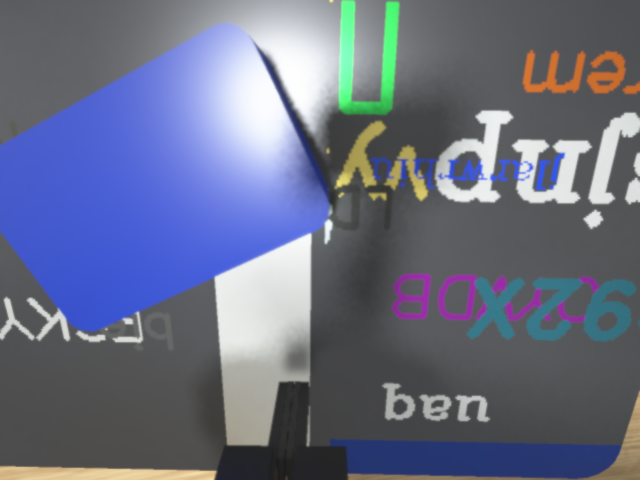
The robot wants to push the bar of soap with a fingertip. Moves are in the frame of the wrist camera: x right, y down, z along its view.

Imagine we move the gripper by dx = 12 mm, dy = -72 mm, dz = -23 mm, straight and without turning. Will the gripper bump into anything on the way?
Yes.
